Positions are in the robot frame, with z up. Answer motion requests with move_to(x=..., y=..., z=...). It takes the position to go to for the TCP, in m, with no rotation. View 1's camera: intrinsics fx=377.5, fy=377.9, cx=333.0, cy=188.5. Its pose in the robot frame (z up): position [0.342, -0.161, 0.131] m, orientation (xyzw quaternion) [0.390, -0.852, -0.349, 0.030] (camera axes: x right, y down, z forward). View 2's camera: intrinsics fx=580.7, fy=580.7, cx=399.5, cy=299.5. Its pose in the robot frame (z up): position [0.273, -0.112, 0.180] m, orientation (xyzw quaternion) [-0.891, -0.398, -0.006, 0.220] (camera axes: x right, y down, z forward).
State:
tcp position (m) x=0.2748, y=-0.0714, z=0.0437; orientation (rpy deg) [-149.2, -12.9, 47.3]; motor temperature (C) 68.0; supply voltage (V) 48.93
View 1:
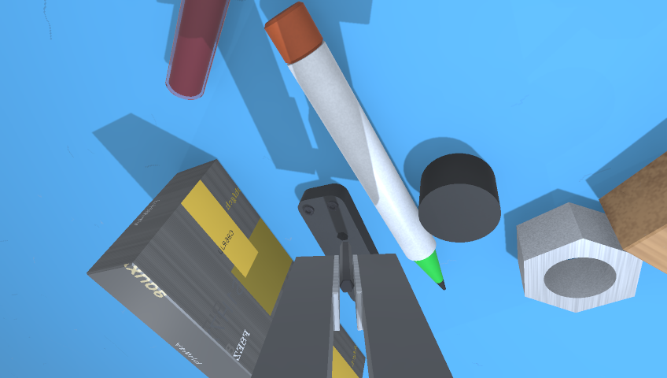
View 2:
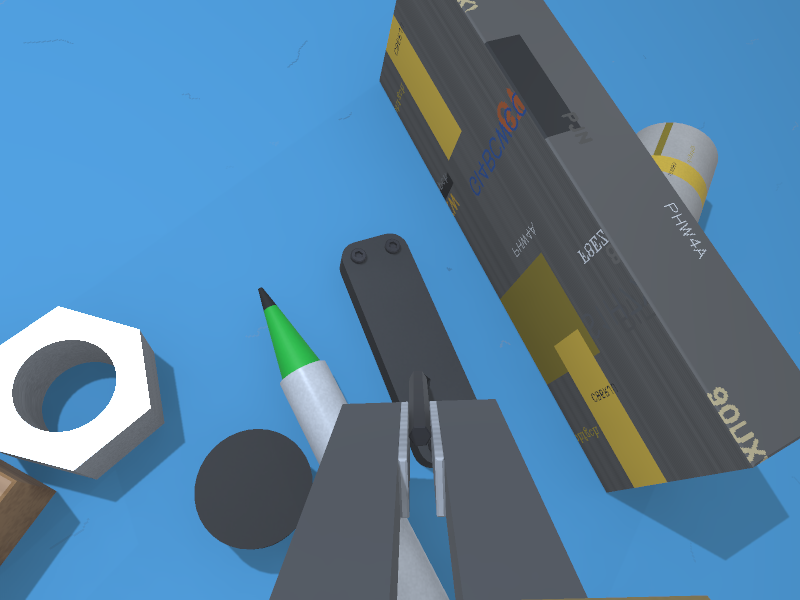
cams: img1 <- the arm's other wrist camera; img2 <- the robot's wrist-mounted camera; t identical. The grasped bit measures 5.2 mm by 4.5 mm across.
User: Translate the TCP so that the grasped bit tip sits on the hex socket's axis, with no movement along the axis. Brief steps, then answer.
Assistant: Now at x=0.2748, y=-0.0714, z=0.0437
Move by x=0.0015, y=0.0023, z=0.0000
x: 0.2748 + 0.0015 = 0.2763
y: -0.0714 + 0.0023 = -0.0691
z: 0.0437 + 0.0000 = 0.0437
So: move_to(x=0.2763, y=-0.0691, z=0.0437)
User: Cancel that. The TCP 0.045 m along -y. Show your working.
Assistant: Now at x=0.2748, y=-0.0714, z=0.0437
Move by x=0.0000, y=-0.0450, z=0.0000
x: 0.2748 + 0.0000 = 0.2748
y: -0.0714 - 0.0450 = -0.1164
z: 0.0437 + 0.0000 = 0.0437
So: move_to(x=0.2748, y=-0.1164, z=0.0437)
